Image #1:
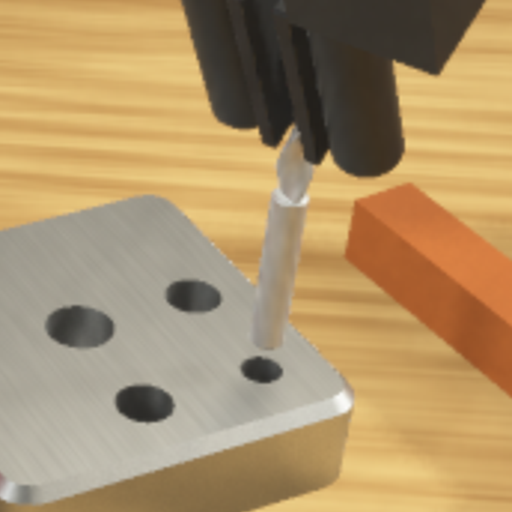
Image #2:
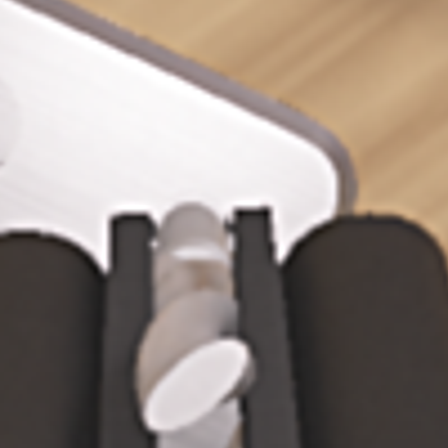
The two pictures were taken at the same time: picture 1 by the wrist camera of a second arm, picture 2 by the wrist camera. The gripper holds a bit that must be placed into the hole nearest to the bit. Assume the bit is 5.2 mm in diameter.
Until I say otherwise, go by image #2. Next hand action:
It's lined up and straight, so slide it straight in.
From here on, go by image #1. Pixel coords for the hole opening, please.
(261, 369)
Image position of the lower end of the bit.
(266, 341)
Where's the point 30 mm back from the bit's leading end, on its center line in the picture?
(295, 165)
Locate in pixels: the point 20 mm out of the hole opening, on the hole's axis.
(279, 258)
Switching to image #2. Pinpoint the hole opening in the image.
(191, 229)
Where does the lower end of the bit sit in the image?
(191, 235)
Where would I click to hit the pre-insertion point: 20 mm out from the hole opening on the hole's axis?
(192, 262)
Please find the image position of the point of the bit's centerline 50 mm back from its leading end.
(195, 355)
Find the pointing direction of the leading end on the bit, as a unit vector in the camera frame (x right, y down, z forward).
[-0.05, 0.13, 0.99]
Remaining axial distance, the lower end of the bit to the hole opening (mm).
5 mm
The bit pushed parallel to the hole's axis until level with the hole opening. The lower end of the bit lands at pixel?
(190, 227)
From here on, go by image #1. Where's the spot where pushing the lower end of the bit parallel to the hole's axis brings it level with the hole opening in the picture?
(261, 369)
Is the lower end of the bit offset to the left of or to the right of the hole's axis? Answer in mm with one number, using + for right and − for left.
0
